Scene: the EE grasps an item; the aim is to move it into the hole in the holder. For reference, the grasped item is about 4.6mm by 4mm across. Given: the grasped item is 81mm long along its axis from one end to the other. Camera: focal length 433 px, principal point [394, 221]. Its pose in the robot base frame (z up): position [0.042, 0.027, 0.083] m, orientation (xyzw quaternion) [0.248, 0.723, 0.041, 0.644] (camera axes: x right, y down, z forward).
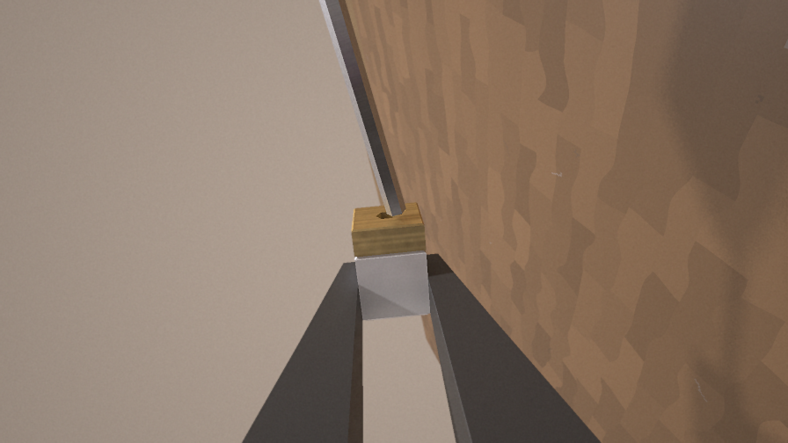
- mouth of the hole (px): [386, 215]
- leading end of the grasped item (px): [396, 212]
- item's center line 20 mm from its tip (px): [371, 129]
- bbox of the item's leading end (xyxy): [387, 207, 405, 217]
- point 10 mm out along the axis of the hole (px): [382, 174]
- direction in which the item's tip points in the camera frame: [0.27, 0.85, 0.45]
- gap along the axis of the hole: 1.7 mm
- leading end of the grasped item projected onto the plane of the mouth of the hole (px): [397, 219]

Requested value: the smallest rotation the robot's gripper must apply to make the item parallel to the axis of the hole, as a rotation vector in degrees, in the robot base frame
[9, -8, 3]

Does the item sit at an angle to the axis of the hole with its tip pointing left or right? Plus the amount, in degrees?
11° right

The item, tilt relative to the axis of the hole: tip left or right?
right

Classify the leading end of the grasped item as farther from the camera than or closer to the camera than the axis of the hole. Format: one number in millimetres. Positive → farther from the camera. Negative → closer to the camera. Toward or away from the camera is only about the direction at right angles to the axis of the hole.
-3.5

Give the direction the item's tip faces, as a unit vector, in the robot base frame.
[0.67, 0.74, 0.00]

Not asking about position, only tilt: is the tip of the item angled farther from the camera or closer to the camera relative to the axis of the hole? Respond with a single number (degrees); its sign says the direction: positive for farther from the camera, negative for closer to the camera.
6

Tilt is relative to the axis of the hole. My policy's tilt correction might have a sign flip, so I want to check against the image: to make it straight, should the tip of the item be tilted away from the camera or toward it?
The tip should be tilted toward the camera.
